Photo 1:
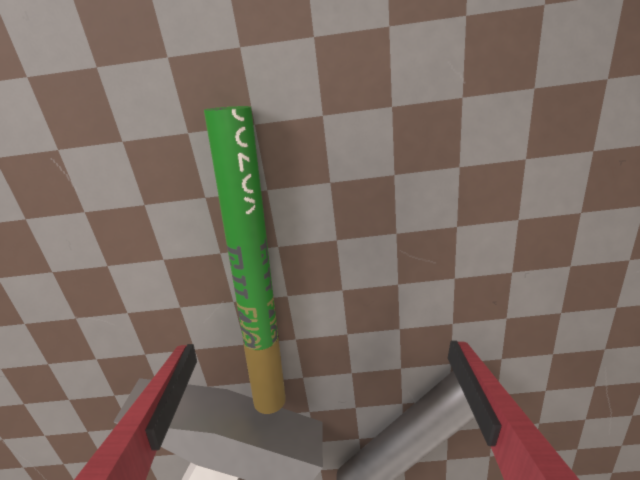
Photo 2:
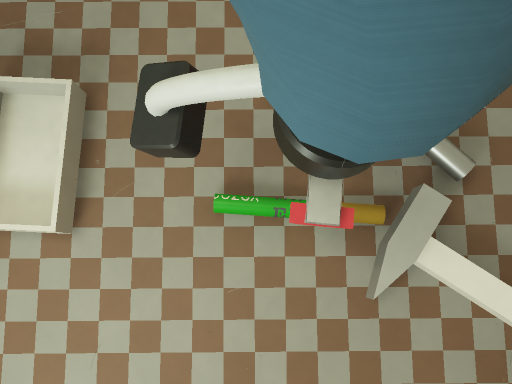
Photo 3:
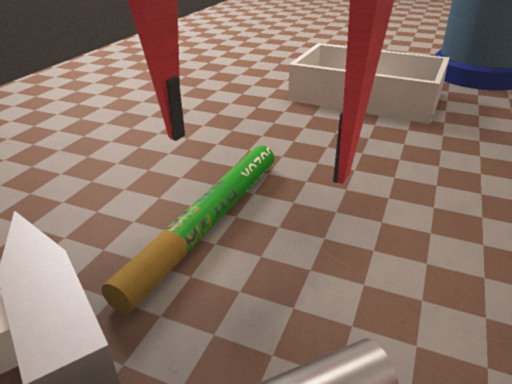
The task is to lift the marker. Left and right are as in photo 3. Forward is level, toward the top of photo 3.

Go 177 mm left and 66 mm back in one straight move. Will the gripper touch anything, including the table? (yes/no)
no
